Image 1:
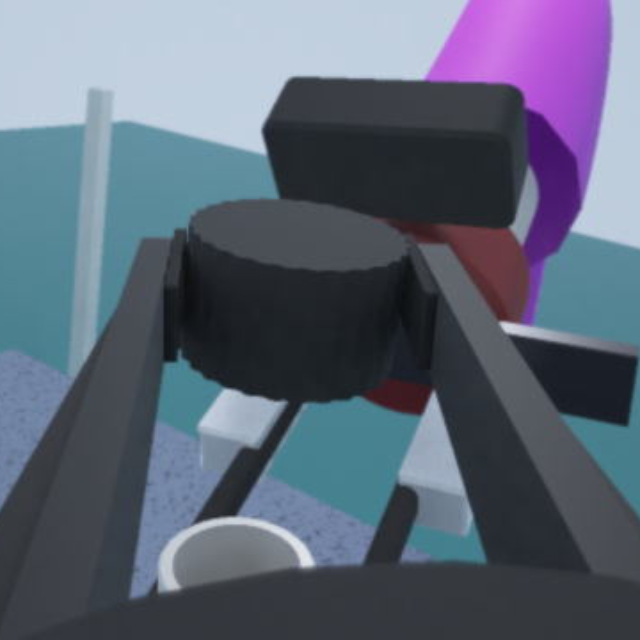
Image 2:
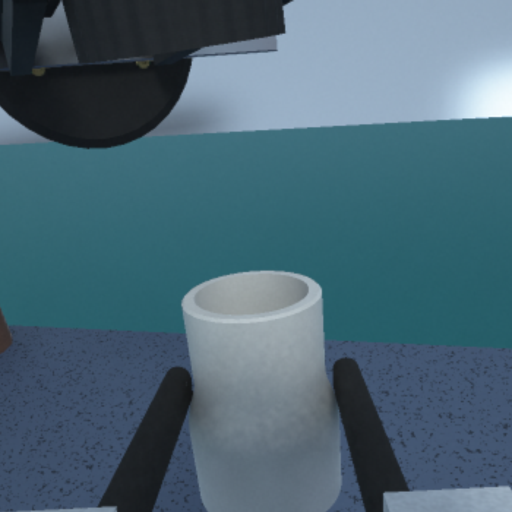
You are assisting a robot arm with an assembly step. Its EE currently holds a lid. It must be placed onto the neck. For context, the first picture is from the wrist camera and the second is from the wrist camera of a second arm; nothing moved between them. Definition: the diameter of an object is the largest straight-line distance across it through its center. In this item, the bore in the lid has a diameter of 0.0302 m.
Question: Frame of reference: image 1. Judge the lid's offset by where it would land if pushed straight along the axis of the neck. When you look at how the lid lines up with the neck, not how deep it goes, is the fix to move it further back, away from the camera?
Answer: Yes
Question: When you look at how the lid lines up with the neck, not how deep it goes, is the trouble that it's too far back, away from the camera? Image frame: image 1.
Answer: No
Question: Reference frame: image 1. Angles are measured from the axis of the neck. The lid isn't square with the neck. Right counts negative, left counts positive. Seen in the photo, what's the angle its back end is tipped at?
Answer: -4.2°
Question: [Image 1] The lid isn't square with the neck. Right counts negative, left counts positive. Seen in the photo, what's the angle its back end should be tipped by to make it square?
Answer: 4.2°
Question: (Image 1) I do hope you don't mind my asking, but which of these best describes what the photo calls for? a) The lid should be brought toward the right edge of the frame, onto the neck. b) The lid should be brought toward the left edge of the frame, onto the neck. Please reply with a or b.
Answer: b
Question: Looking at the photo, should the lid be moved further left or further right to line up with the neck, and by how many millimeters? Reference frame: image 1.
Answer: Further left, 6.9 mm
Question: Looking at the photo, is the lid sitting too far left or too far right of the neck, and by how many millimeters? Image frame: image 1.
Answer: Too far right, 6.9 mm
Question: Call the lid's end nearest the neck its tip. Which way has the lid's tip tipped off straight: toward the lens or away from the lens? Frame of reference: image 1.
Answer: Toward the lens, by 2.5°.
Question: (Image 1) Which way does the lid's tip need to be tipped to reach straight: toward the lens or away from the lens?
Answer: Away from the lens, by 2.5°.
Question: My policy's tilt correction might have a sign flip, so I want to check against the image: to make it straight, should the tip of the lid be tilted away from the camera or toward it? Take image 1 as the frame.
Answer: The tip should be tilted away from the camera.
